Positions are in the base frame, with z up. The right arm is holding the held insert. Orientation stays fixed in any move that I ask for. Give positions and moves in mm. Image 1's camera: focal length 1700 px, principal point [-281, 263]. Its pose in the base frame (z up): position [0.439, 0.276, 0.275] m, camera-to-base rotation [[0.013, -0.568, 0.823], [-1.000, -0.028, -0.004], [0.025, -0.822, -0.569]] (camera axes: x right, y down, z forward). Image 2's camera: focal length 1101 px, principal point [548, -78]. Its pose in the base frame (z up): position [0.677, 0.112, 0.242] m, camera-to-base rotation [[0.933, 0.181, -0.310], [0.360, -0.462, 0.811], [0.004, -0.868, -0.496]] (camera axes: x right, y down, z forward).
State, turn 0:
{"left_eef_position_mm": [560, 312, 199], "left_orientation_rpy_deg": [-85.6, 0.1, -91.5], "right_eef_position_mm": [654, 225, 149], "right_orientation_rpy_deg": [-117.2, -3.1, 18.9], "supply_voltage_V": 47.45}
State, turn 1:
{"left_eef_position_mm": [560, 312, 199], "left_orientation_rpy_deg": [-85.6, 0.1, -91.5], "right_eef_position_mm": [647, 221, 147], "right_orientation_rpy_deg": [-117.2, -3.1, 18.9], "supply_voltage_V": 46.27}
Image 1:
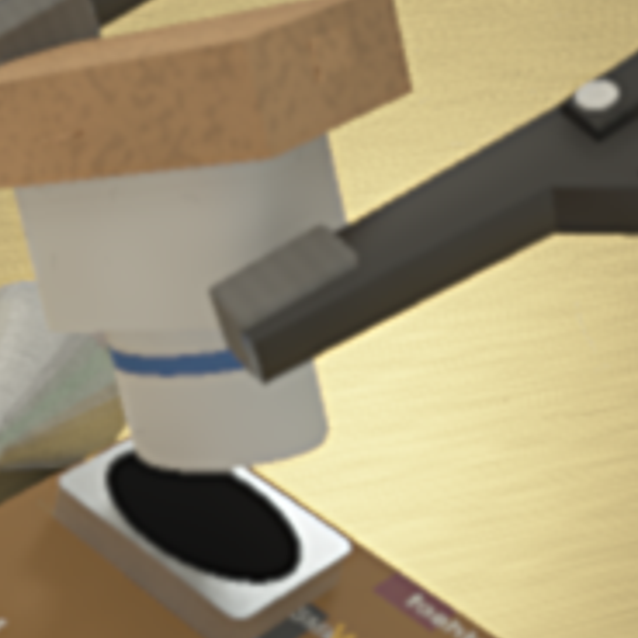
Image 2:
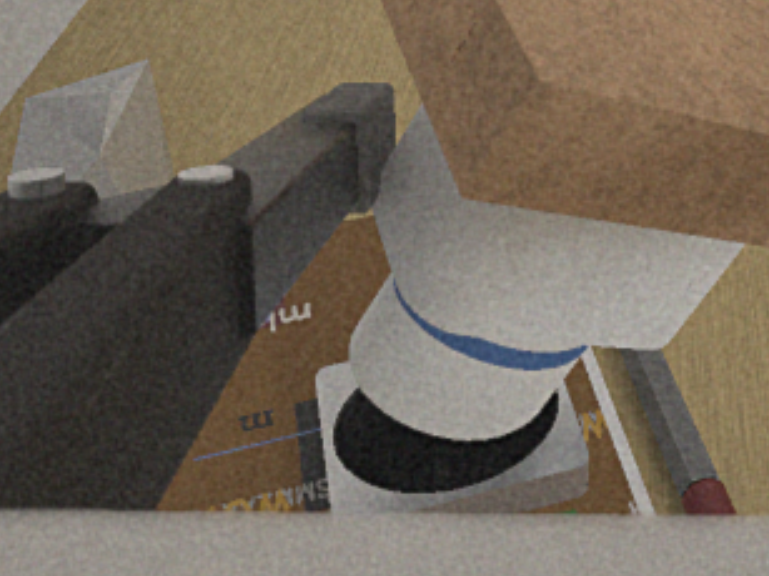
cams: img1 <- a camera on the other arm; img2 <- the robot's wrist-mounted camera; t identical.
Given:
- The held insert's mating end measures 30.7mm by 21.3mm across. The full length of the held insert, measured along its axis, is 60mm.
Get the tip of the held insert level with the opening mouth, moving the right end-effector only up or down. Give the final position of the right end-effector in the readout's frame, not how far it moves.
[647, 221, 135]
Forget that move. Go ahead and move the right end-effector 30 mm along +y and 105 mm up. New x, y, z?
[647, 251, 252]
